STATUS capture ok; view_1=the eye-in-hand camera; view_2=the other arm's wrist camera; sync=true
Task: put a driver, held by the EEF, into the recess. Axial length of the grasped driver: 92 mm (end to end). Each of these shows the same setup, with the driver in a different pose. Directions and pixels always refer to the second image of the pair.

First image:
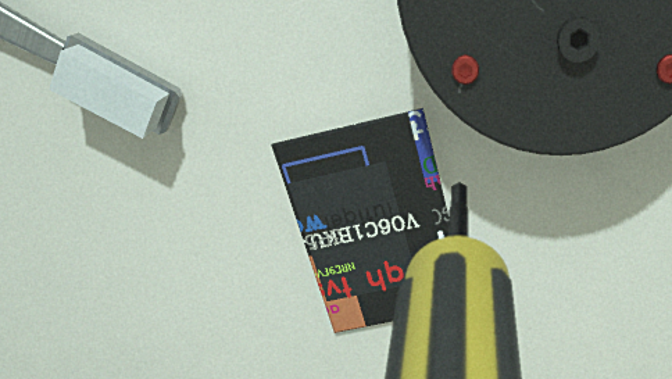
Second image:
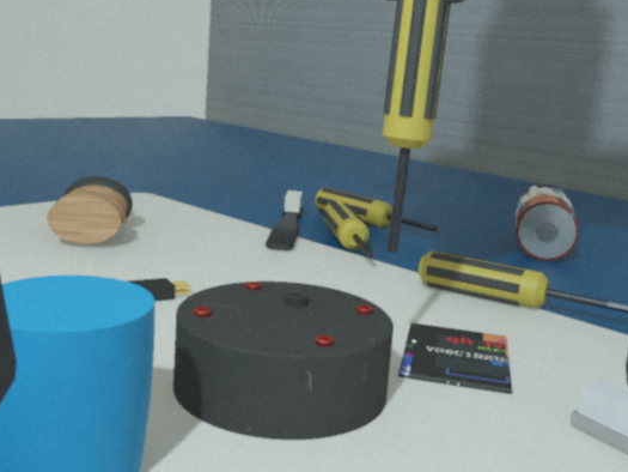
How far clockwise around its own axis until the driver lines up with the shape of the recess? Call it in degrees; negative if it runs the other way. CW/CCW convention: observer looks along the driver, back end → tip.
0

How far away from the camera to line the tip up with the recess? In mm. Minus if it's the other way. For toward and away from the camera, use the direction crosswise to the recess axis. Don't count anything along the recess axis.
-15.4

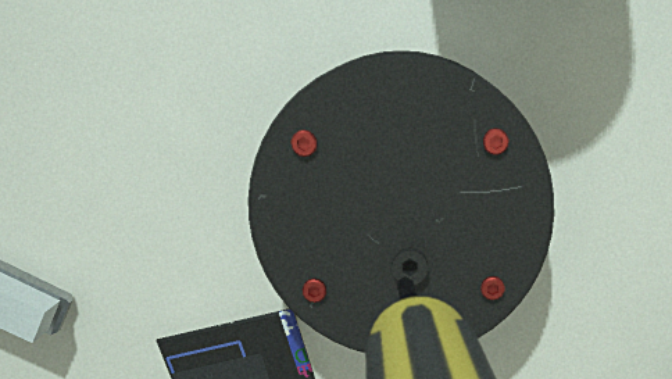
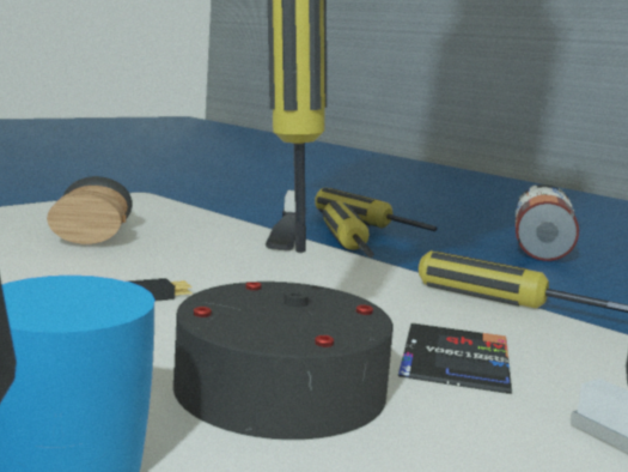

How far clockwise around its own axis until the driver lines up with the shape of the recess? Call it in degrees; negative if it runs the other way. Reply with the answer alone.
-1

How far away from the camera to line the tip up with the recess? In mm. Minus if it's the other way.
1.1

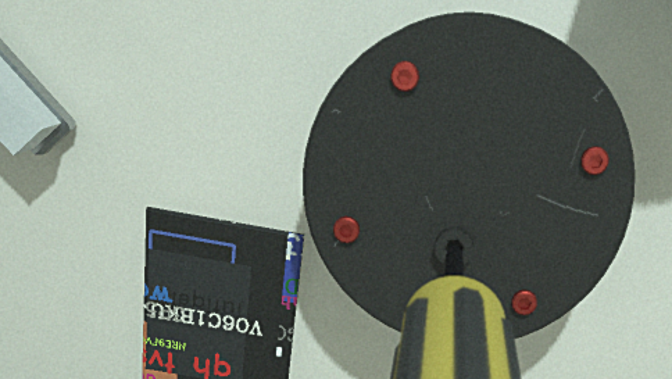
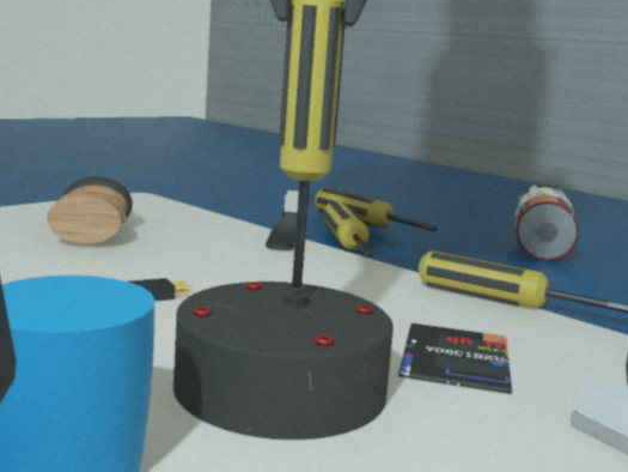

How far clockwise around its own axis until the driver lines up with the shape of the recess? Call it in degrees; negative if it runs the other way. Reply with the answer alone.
0

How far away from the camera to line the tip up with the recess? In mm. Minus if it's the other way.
0.0

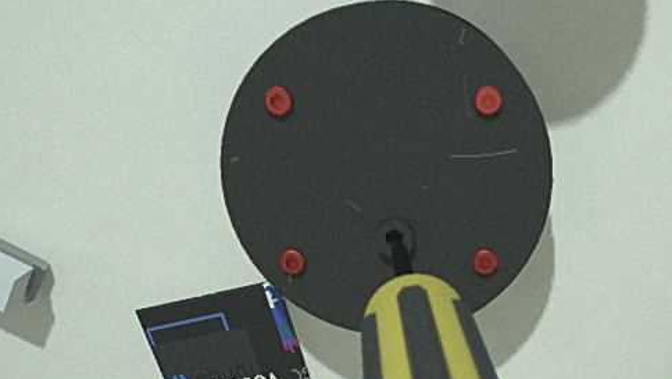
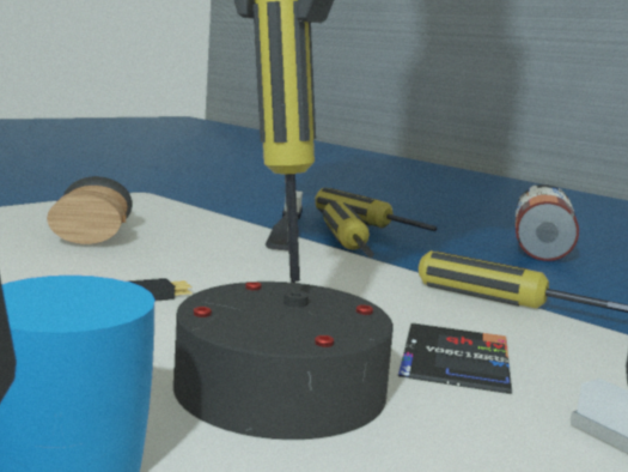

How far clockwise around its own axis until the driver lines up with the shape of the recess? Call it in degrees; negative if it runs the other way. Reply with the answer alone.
0

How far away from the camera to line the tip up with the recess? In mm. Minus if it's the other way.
-1.5

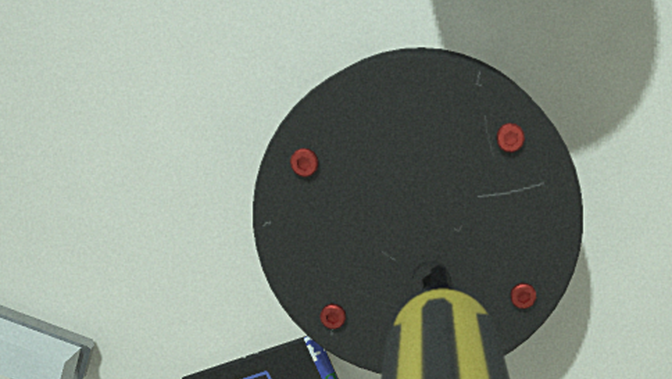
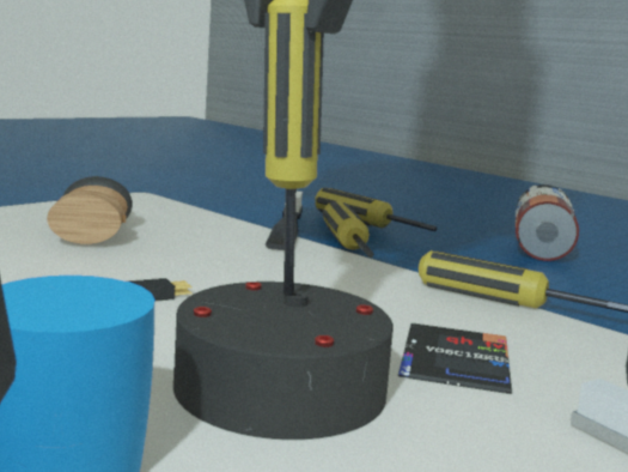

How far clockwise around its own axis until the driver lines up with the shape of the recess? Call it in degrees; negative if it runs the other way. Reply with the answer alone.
-7

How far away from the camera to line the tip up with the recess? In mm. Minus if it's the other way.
1.3

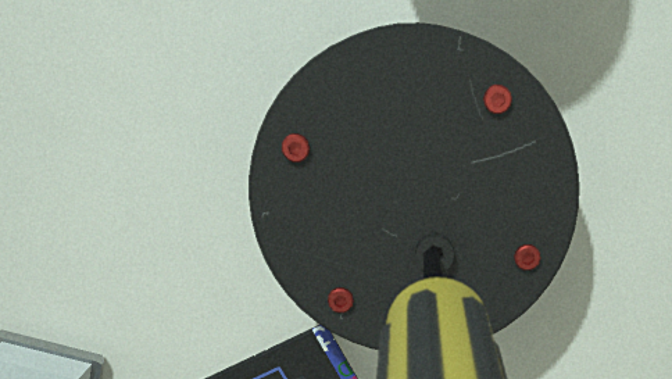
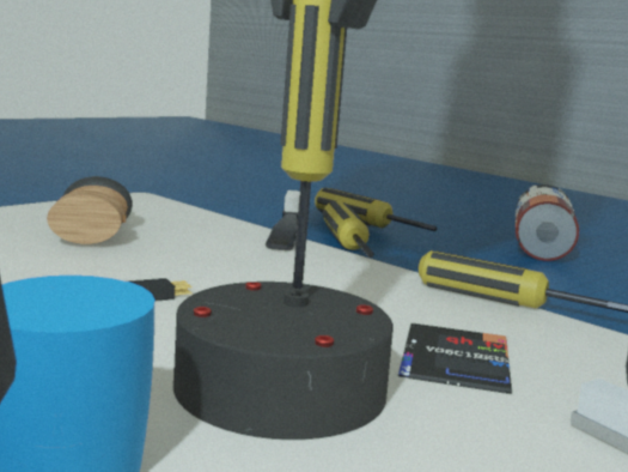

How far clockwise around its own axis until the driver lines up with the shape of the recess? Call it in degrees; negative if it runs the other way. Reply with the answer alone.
-1

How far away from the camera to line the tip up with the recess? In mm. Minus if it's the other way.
1.1
